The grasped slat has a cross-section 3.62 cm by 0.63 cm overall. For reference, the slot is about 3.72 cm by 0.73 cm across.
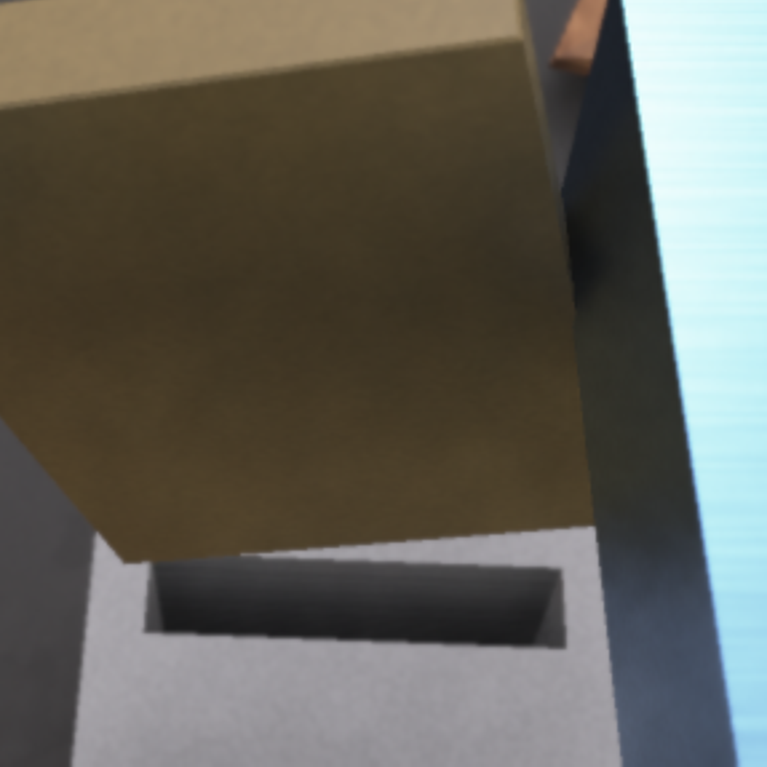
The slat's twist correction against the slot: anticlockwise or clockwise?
The twist correction is clockwise.
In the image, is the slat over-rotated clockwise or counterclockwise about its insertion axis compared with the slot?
counterclockwise
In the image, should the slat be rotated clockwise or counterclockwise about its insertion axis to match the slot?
clockwise
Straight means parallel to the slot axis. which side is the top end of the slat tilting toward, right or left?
left
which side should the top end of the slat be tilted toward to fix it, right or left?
right
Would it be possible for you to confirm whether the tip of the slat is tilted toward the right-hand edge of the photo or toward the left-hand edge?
It is tilted toward the right-hand edge.
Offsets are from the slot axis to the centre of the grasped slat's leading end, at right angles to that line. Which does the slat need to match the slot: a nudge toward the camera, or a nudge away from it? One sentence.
It needs a nudge away from the camera.
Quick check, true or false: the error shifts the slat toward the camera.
True
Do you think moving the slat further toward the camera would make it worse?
Yes
